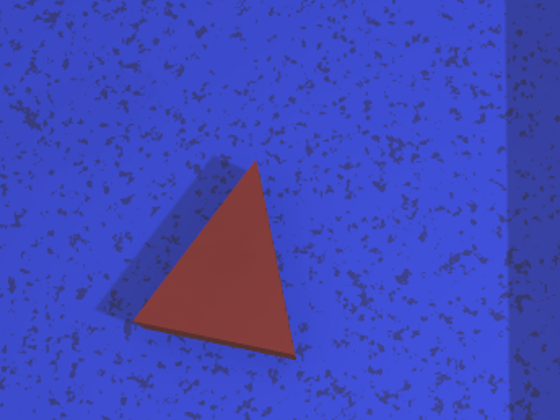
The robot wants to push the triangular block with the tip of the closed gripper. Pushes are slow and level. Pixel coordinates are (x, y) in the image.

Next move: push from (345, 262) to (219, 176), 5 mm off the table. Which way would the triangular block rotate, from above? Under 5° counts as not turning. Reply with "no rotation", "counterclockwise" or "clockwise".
counterclockwise
